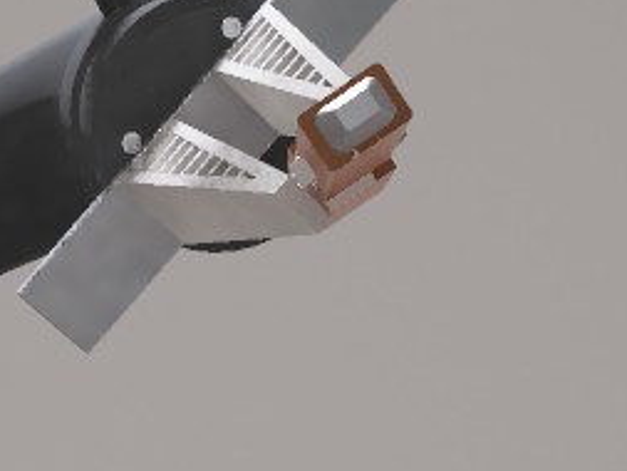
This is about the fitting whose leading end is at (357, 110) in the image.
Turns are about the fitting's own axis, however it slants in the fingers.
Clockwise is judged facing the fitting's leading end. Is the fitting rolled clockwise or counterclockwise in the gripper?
clockwise

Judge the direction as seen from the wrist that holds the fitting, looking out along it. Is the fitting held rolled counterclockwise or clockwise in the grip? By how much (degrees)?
counterclockwise, 14 degrees
